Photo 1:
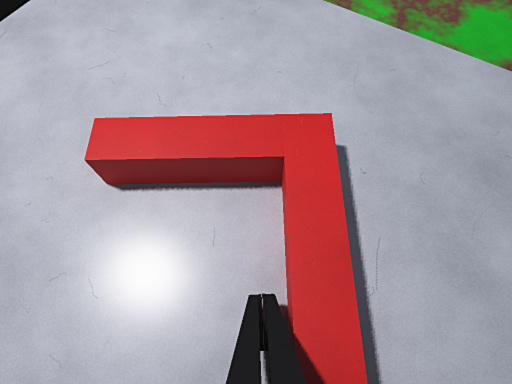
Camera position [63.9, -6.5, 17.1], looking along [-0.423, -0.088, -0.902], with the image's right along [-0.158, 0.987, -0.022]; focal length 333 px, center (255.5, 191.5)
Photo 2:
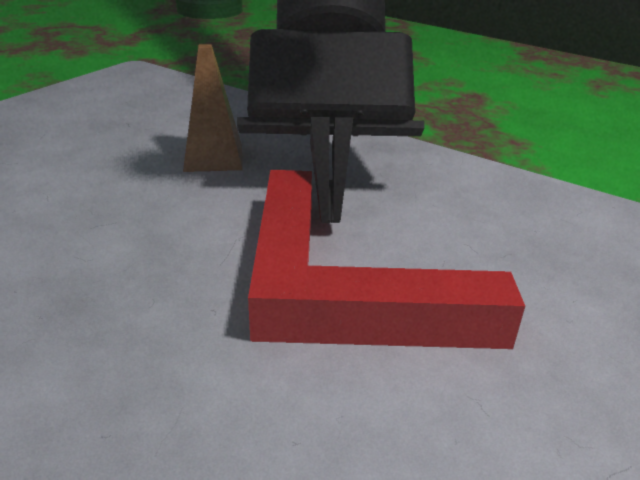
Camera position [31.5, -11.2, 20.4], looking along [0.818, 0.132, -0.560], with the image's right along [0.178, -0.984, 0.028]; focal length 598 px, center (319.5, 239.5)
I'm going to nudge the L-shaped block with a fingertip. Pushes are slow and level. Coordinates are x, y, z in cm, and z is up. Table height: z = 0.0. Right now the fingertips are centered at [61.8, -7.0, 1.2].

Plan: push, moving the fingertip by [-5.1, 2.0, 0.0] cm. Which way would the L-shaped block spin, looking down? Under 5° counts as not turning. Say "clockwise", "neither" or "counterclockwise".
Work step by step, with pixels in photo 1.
The push goes from [262, 297] to [314, 202].
In photo 1, it goes mostly up.
The center of mass is at [255, 195].
The push's line passes right of the center of mass.
Pushing up, right of the center of mass, turns it counterclockwise.
Answer: counterclockwise
